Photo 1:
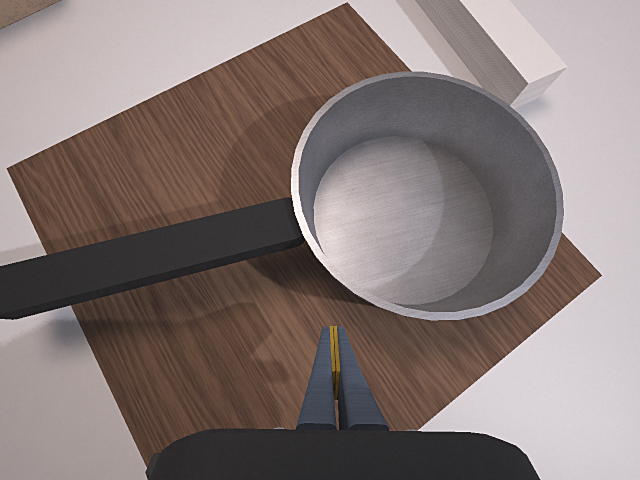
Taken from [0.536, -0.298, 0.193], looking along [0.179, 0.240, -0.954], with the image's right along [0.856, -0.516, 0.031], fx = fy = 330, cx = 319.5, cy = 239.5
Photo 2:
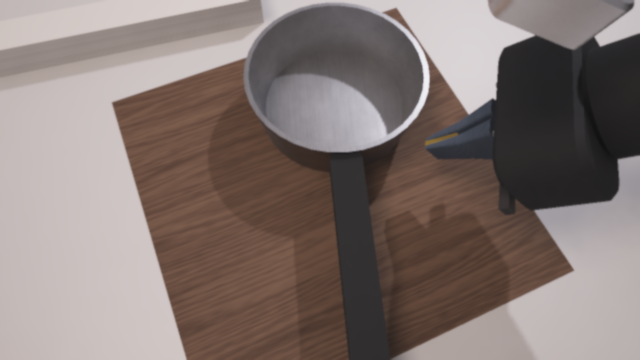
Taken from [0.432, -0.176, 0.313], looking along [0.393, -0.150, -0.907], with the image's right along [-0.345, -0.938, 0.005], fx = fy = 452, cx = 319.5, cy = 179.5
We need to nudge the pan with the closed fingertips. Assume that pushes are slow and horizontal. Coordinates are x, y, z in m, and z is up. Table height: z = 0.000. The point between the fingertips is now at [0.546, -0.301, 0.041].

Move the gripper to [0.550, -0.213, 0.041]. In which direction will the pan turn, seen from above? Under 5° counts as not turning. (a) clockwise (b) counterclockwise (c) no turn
a
